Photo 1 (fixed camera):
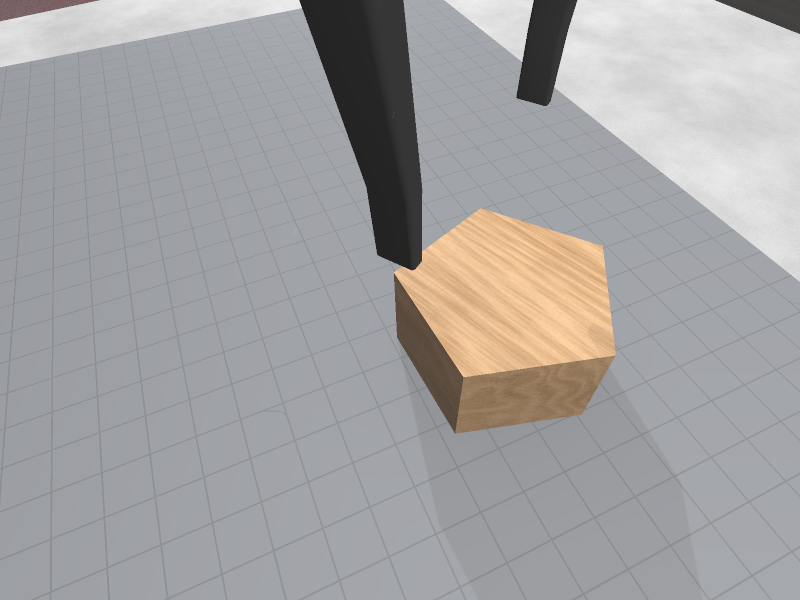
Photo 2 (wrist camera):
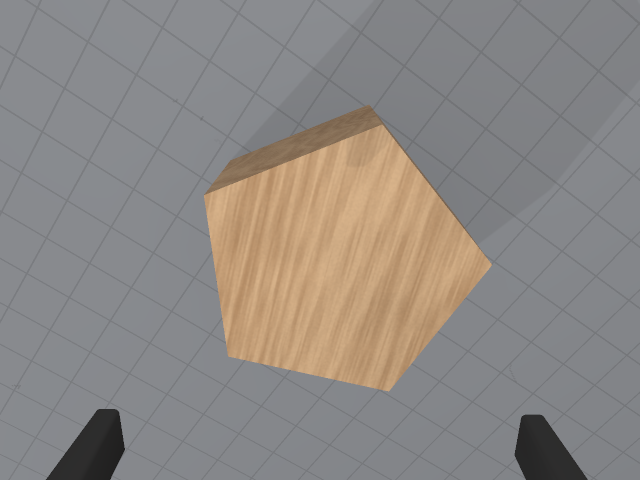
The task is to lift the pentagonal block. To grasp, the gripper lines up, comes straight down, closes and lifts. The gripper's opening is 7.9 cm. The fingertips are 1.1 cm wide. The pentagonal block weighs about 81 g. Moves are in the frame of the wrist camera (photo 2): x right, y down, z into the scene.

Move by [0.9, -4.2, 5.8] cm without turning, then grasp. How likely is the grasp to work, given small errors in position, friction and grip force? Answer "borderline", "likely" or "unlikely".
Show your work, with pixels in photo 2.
Open fingertips: [222, 227] and [477, 230]
Their height above the table: 0.6 cm
Way in: clear.
The fingers overlap it by 3.2 cm from their tips.
Width at the pads: 6.9 cm
Once gripped, the pads press on it head-on.
Weight: about 81 g
Center of mass: [337, 245], 0.5 cm horizontally from the middle of where it's gripped
The pads can hold that.
Answer: likely

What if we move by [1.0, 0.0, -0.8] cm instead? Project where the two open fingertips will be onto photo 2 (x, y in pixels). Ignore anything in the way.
[162, 447] and [591, 453]

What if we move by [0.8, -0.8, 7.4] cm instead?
[225, 330] and [459, 333]

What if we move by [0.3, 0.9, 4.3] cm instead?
[191, 407] and [472, 410]

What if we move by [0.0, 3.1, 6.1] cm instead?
[194, 460] and [445, 464]
